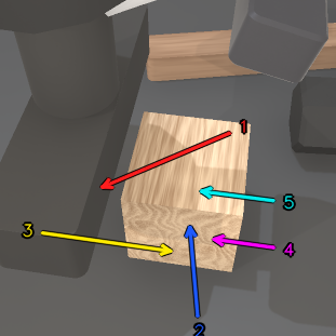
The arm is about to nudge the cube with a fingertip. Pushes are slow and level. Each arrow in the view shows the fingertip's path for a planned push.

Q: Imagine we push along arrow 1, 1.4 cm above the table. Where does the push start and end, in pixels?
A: From (229, 133) to (102, 186)

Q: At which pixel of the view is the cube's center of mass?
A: (188, 192)

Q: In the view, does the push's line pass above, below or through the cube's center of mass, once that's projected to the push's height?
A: Above it

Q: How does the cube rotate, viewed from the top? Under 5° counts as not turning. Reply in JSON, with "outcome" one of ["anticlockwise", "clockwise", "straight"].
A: {"outcome": "anticlockwise"}
